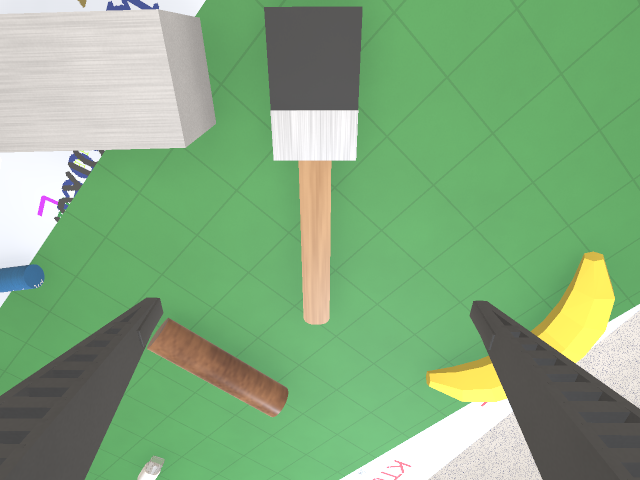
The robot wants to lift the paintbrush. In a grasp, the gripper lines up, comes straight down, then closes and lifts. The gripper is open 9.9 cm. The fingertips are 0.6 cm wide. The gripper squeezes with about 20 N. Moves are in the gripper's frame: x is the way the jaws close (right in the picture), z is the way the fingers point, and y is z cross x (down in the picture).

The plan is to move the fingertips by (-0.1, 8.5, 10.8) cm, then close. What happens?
It's held firmly, and lifts cleanly.

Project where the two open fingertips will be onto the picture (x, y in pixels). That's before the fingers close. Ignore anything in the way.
(244, 303) and (387, 305)

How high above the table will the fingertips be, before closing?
0.9 cm

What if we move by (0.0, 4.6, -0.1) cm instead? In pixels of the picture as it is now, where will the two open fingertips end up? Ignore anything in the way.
(184, 404) and (446, 406)

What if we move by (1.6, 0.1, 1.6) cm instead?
(224, 280) and (499, 282)

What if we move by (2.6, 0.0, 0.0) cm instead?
(244, 306) and (553, 308)
